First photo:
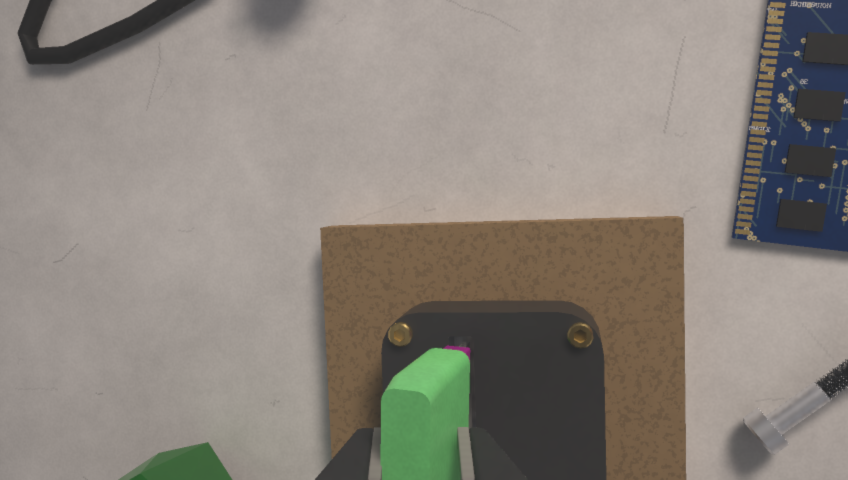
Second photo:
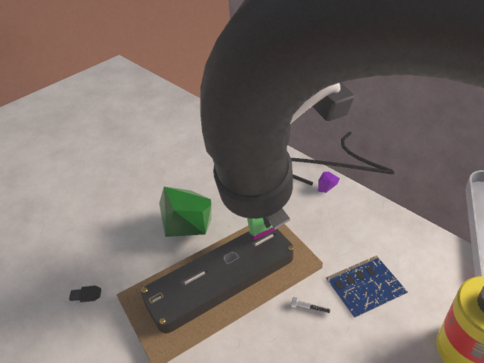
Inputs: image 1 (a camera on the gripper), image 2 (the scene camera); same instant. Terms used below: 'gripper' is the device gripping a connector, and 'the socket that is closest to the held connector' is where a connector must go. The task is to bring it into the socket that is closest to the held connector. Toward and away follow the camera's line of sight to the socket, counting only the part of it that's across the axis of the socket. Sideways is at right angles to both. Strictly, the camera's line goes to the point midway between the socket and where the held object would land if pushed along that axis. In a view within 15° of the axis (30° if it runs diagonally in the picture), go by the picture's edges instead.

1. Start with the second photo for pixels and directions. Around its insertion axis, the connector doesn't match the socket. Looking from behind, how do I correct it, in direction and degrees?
Counter-clockwise by 3°
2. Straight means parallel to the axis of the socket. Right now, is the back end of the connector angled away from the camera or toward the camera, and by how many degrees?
Away from the camera, 6 degrees
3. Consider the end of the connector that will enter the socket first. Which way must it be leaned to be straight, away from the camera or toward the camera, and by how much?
Away from the camera, 6°
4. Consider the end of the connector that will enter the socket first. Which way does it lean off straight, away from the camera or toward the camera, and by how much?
Toward the camera, 6°
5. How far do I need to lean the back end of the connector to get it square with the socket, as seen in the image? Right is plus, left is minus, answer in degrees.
4°
